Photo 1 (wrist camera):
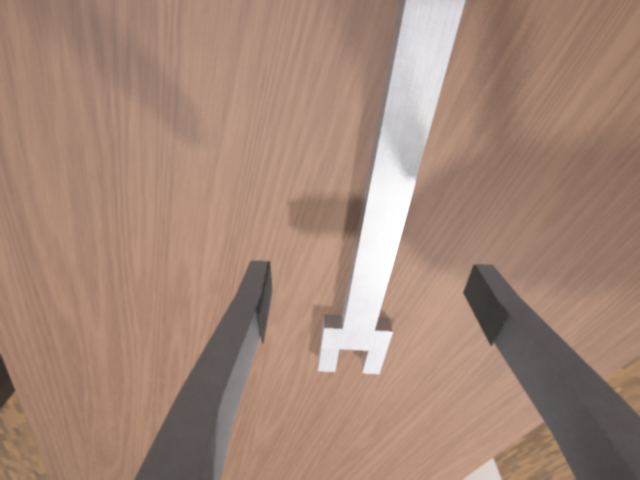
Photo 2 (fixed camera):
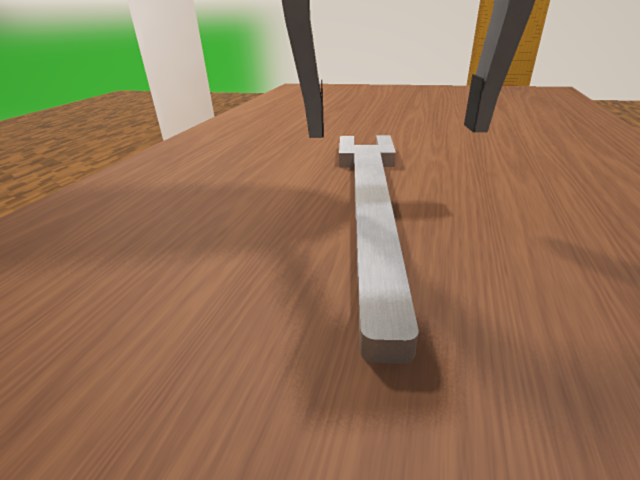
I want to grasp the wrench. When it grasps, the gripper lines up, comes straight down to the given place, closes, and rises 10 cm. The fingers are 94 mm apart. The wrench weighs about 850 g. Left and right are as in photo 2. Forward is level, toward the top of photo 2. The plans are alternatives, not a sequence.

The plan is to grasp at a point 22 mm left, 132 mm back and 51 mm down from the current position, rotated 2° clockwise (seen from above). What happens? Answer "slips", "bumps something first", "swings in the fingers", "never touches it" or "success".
swings in the fingers

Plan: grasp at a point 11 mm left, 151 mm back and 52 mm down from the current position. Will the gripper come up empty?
Yes.

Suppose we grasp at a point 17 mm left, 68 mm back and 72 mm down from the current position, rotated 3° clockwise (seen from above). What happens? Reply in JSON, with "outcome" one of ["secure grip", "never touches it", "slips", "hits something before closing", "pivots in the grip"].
{"outcome": "hits something before closing"}

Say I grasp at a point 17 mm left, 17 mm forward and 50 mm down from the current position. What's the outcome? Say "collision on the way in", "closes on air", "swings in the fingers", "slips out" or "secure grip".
secure grip

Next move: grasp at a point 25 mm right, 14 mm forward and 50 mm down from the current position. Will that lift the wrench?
No
